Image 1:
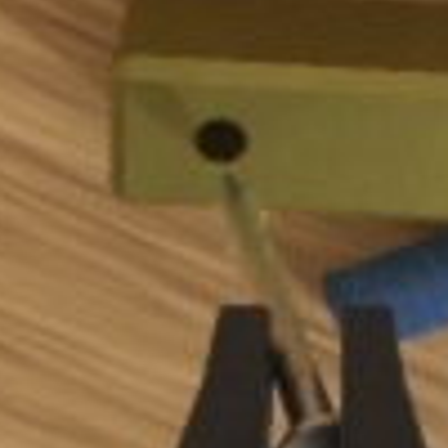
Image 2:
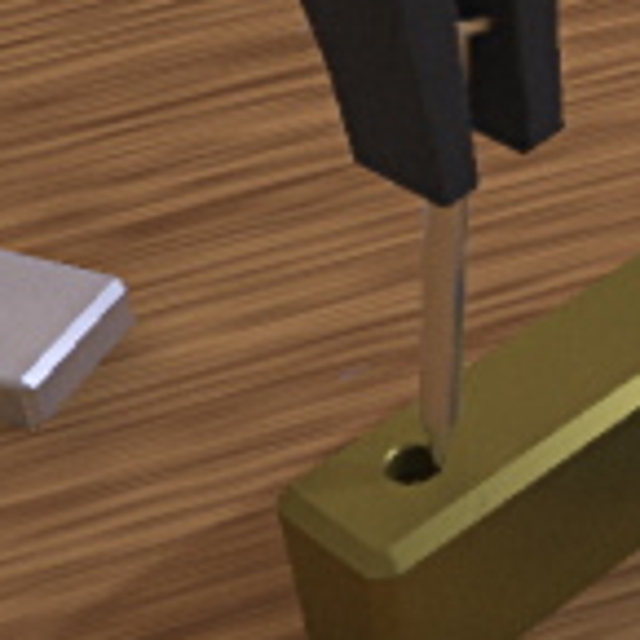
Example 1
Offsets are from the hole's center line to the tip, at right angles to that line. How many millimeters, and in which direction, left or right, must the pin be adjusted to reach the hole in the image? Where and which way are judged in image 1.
1 mm, left
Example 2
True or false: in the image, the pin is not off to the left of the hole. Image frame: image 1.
True
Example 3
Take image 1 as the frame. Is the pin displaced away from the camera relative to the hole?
Yes
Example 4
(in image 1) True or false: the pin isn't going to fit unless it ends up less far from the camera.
True
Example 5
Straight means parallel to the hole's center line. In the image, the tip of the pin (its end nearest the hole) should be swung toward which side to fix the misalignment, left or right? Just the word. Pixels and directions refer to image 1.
right
